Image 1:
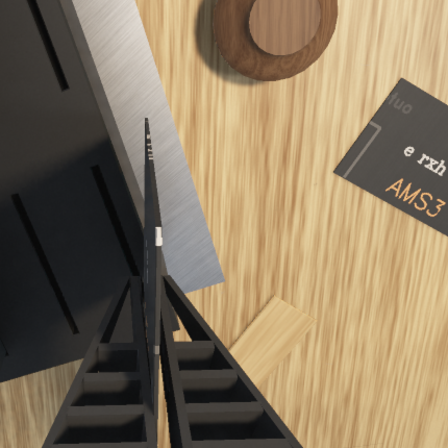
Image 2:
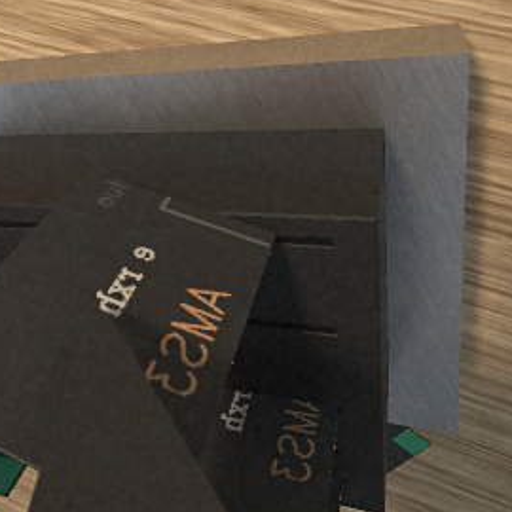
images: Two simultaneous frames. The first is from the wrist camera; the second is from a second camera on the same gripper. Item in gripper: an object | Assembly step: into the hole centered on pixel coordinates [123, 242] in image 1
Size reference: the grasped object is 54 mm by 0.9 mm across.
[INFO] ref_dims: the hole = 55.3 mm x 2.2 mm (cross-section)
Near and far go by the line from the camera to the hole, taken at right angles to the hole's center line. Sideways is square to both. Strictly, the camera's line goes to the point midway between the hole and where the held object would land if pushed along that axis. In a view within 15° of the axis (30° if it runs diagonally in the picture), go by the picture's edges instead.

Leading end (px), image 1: (145, 202)
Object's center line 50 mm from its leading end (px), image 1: (149, 277)
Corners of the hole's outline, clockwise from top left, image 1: (91, 168), (98, 166), (153, 310), (147, 312)
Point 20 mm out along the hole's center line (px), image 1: (125, 271)
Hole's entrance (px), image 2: (224, 237)
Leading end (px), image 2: (177, 201)
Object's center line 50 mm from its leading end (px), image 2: (104, 318)
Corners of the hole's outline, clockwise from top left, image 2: (131, 228), (331, 239), (331, 247), (132, 235)
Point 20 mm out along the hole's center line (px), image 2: (205, 277)
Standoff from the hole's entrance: 1.1 mm
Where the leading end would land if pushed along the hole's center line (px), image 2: (179, 199)
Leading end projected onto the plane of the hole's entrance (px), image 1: (145, 201)
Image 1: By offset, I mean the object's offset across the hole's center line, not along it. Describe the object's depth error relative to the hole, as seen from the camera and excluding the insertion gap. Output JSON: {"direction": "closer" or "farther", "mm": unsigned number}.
{"direction": "closer", "mm": 13.6}
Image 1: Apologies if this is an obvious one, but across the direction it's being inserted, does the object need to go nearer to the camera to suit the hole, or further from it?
further
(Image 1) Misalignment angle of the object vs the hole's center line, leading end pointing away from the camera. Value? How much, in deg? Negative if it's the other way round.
0
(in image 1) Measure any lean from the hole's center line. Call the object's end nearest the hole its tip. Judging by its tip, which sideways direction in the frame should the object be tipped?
Left
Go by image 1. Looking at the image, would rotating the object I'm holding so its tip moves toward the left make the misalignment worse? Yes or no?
No
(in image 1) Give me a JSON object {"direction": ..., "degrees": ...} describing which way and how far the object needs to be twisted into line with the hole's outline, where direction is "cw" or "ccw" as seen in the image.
{"direction": "ccw", "degrees": 19}
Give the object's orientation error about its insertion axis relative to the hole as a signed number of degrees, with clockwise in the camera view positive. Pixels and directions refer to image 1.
19°
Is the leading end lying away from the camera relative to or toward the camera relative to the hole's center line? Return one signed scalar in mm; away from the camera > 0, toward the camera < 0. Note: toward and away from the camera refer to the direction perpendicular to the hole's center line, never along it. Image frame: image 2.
-3.6
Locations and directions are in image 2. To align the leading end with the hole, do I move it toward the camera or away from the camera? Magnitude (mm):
Away, 3.6 mm
